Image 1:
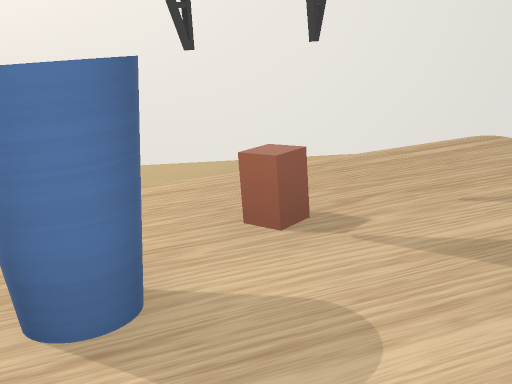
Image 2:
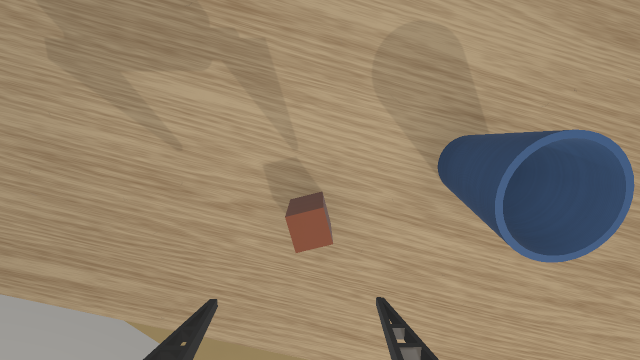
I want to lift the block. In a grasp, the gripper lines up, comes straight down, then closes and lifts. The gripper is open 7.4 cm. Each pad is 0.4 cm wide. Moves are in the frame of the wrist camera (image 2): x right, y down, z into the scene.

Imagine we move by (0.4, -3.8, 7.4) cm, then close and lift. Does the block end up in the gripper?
Yes.
